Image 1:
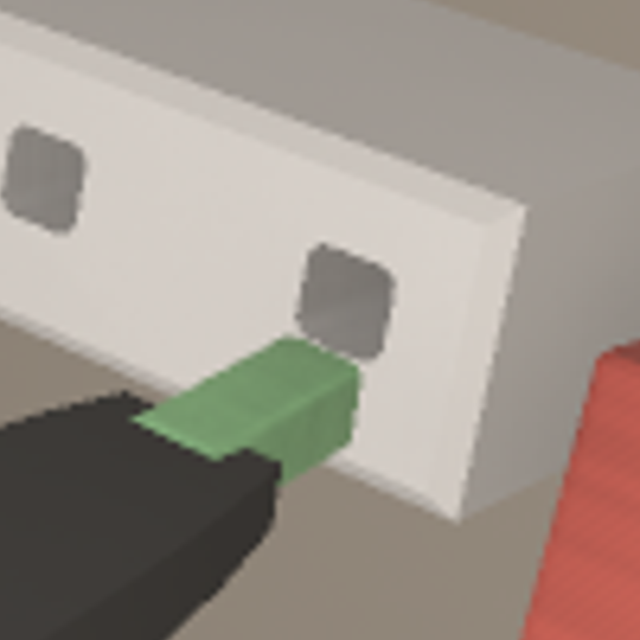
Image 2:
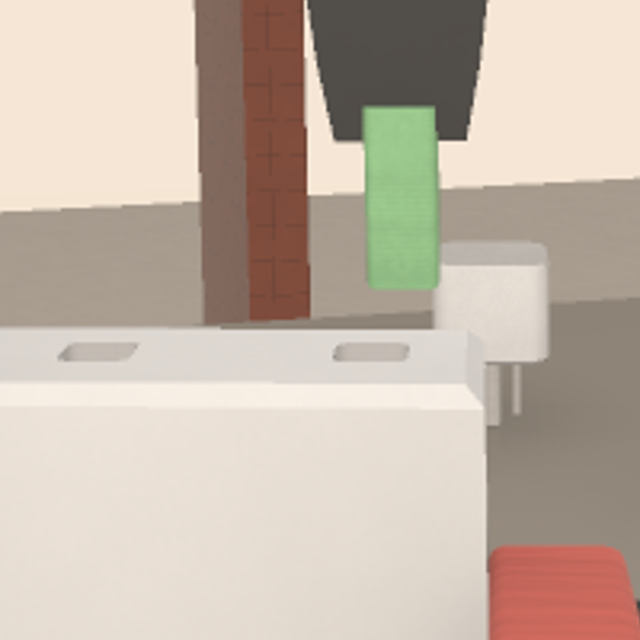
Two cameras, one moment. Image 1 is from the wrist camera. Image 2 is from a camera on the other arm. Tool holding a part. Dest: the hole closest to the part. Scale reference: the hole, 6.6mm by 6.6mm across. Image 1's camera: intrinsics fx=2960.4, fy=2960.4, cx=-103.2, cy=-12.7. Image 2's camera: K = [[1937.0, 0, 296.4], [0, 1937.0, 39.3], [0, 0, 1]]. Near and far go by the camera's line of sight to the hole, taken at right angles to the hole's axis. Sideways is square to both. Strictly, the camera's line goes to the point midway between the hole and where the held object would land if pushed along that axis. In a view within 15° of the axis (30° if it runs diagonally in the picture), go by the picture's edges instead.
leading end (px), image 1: [317, 390]
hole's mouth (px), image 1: [344, 303]
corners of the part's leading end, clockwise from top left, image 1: [282, 328], [366, 364], [352, 453], [268, 415]
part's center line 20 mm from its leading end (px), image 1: [125, 501]
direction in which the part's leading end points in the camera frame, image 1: [0.65, -0.21, 0.73]
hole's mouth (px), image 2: [371, 352]
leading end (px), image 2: [404, 278]
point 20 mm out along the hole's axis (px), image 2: [367, 127]
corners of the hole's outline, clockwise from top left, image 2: [337, 342], [410, 342], [407, 362], [331, 362]
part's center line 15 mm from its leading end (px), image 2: [400, 109]
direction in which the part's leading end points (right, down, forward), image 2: [0.03, 0.98, 0.21]
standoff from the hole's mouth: 7 mm
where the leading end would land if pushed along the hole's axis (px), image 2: [405, 361]
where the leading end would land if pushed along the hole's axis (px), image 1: [377, 365]
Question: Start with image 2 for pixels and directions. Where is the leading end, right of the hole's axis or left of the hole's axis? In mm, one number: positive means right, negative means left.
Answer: +3
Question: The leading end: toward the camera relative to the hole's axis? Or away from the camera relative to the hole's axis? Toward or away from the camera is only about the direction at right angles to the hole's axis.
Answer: toward
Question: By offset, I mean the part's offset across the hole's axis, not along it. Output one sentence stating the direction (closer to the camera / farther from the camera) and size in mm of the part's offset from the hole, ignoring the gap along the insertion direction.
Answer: The part is 3 mm closer to the camera.
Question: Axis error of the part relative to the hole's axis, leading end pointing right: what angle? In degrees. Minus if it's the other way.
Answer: 0
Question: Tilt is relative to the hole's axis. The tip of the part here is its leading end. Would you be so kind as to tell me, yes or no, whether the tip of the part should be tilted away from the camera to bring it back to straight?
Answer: No
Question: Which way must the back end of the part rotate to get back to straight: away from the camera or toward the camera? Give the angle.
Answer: Away from the camera, 6°
